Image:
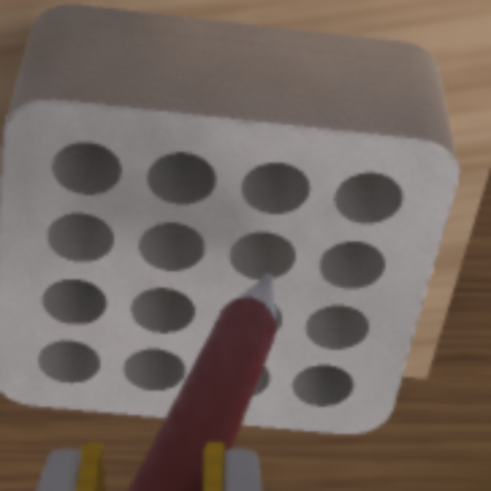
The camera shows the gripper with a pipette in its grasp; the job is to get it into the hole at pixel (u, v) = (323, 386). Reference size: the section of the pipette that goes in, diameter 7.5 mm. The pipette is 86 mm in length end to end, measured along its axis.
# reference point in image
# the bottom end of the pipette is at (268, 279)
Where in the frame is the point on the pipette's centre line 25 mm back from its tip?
(239, 343)
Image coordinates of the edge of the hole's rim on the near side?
(322, 365)
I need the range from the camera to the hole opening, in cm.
22.7 cm
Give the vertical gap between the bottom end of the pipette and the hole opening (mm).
7.6
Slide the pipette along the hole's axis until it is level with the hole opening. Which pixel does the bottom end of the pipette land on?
(268, 242)
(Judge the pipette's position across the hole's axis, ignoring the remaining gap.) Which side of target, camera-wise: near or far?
Near.
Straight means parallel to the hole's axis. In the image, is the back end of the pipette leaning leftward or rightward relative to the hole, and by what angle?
Leftward, 8.1°
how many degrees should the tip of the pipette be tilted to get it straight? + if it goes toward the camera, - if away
+28.2°
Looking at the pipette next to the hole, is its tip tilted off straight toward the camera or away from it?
Its tip is tilted off away from the camera.
